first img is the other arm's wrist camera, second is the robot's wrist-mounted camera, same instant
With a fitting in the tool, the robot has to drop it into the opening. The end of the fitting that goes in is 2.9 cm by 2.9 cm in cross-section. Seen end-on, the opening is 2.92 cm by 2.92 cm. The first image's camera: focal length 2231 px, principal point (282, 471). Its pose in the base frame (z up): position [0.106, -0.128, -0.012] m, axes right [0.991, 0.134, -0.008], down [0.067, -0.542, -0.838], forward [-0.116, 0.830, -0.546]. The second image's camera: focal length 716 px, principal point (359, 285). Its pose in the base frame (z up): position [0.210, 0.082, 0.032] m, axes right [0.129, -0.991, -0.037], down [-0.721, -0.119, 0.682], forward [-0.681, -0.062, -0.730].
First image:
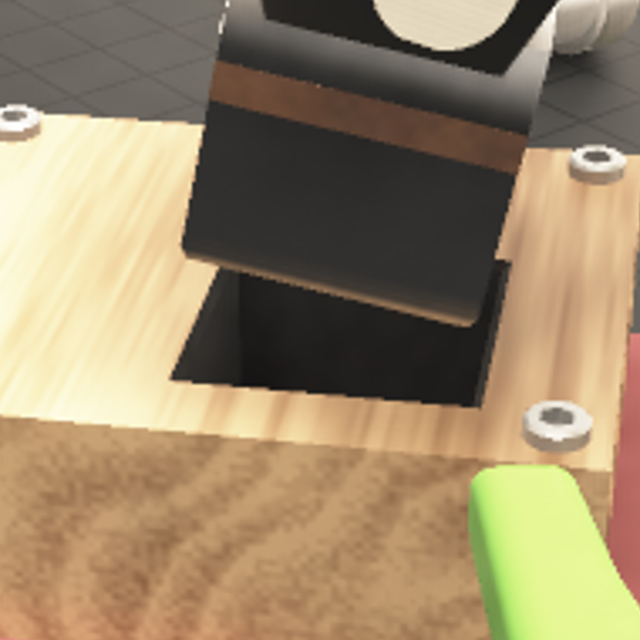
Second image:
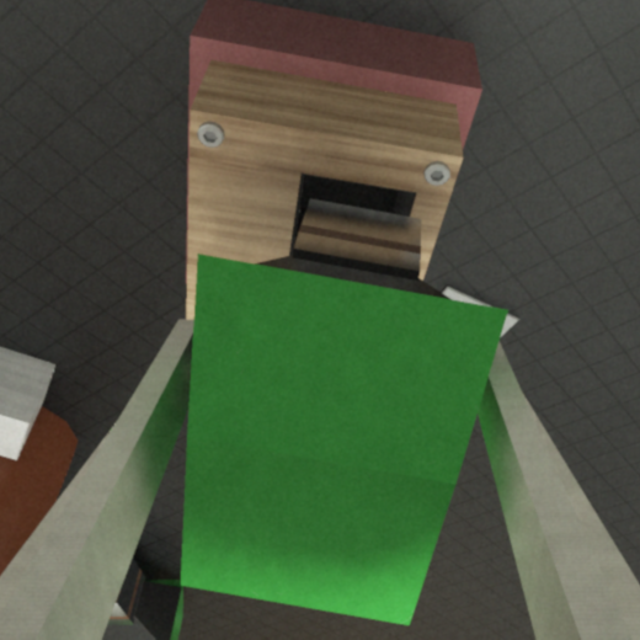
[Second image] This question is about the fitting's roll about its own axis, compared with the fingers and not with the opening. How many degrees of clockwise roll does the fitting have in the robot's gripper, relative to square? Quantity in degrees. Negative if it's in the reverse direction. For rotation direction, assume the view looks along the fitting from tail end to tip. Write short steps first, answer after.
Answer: Across its tip, its midline runs from (307, 245) to (407, 263)
Square in the fingers, that would run from (306, 252) to (408, 256)
So it's rolled about 9° clockwise
Answer: 9

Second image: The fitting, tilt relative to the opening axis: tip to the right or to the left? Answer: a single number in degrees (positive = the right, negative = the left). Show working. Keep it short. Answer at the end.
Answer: Tip at (357, 254)
50 mm back along its center line: (337, 369)
If it were straight, that would be at (348, 404)
The difference has a component of 13.7 px to the left
At about 4.68 px/mm, that's 13.7 / 4.68 = 2.9 mm
Its tail end leans asin(2.9 / 50) = 3° that way, so its tip points to the right
Answer: 3

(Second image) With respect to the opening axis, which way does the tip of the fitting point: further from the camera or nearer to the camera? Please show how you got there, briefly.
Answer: Tip at (357, 254)
50 mm back along its center line: (337, 369)
If it were straight, that would be at (348, 404)
The difference has a component of 29.5 px nearer to the camera
At about 2.96 px/mm, that's 29.5 / 2.96 = 10.0 mm
Its tail end leans asin(10.0 / 50) = 12° that way, so its tip points further from the camera
Answer: further

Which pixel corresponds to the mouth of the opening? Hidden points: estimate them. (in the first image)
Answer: (348, 318)

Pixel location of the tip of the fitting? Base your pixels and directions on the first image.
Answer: (344, 237)

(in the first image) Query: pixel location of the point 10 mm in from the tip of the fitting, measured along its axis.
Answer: (365, 145)

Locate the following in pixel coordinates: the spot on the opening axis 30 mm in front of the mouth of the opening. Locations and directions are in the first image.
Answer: (350, 46)

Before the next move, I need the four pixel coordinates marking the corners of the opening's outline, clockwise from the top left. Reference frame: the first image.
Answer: (238, 243), (502, 264), (472, 402), (180, 376)

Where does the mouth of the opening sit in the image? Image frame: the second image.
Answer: (349, 228)

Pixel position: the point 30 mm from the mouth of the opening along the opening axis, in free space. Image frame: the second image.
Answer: (344, 303)

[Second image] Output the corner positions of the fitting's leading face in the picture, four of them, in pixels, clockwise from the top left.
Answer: (313, 199), (418, 218), (398, 305), (301, 288)

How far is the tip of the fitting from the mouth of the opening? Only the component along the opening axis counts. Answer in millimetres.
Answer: 10.7 mm

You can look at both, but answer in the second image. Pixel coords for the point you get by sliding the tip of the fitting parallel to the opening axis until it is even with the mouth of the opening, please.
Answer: (359, 229)

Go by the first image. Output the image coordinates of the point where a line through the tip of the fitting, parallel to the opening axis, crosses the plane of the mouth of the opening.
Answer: (343, 330)

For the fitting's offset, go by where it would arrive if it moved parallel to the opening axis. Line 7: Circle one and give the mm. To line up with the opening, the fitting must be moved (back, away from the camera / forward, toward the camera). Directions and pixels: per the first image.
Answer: Back, away from the camera, 2.6 mm
